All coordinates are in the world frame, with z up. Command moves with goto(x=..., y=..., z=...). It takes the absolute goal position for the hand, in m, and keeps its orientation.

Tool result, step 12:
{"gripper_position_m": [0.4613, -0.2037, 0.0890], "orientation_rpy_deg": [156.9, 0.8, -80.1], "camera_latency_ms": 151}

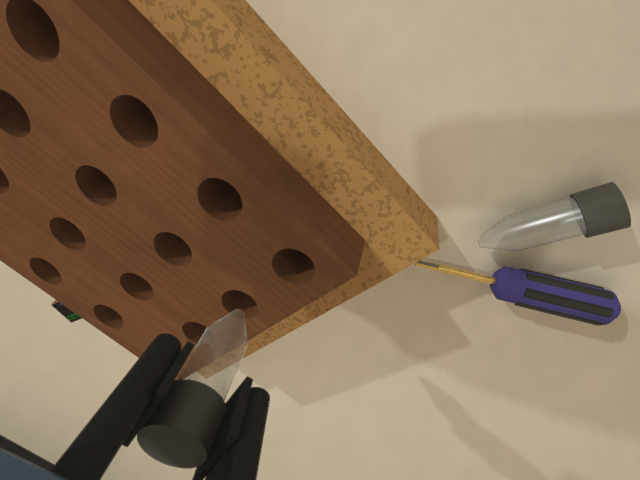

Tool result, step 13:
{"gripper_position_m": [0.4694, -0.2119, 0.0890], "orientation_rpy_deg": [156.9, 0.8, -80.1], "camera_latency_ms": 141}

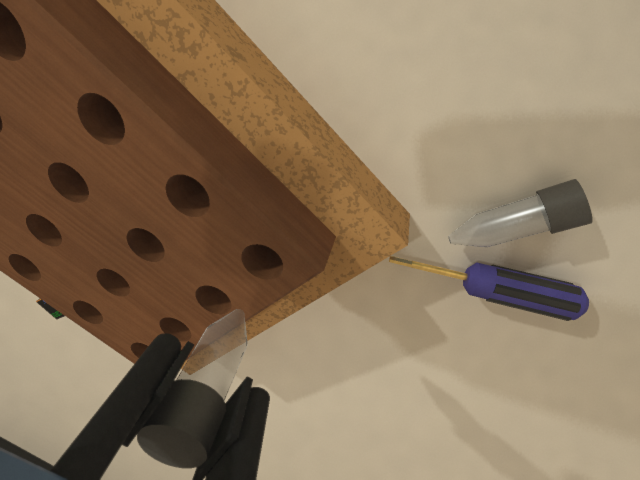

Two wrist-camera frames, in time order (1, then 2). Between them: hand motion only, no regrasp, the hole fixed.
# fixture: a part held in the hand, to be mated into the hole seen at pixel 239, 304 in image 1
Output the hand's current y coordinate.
-0.2119
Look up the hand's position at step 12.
[0.4613, -0.2037, 0.0890]
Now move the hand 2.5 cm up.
goto(x=0.4694, y=-0.2119, z=0.1140)
